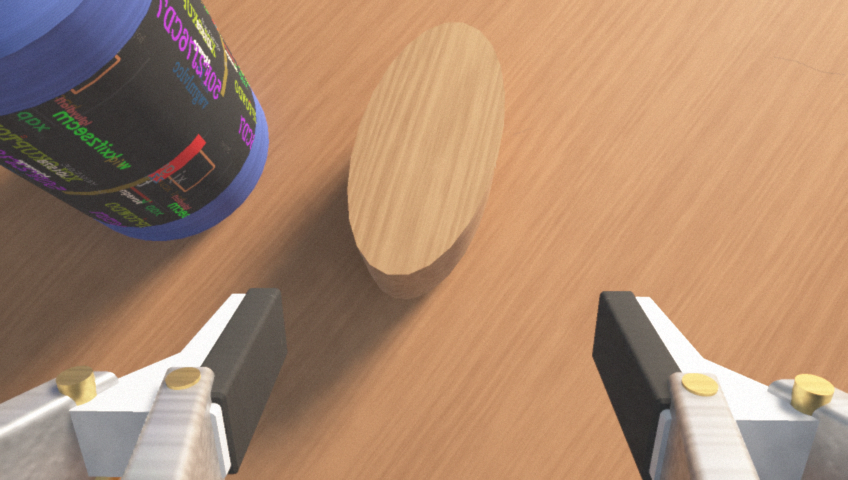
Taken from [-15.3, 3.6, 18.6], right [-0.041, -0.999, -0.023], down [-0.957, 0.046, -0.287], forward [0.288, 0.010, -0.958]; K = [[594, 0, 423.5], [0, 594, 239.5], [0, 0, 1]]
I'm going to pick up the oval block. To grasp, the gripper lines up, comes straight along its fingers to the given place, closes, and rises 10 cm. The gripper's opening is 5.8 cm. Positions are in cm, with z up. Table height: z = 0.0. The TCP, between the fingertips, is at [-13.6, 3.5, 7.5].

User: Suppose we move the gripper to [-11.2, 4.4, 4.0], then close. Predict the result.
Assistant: The fingers miss it, and close on air.

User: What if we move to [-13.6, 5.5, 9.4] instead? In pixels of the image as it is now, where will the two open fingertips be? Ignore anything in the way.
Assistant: [129, 309] and [494, 312]

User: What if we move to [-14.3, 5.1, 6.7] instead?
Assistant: [214, 367] and [507, 370]

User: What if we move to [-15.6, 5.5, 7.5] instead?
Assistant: [167, 438] and [492, 443]
